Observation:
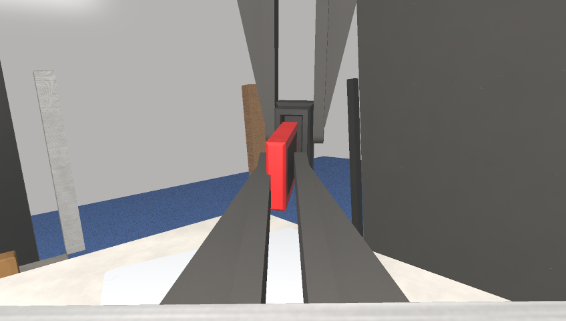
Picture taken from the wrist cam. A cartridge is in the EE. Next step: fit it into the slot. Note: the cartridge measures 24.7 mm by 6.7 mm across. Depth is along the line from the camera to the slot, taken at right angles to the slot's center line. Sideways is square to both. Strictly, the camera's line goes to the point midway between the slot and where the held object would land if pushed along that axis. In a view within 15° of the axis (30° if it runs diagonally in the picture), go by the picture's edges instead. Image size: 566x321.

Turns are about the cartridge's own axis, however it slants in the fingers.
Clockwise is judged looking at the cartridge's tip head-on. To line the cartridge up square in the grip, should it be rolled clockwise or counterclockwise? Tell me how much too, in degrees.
0 deg
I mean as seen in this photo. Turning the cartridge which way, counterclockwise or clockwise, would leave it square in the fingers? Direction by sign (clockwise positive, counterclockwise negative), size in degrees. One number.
0
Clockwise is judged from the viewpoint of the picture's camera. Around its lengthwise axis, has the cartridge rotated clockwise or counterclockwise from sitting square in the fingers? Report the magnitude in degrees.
0 deg
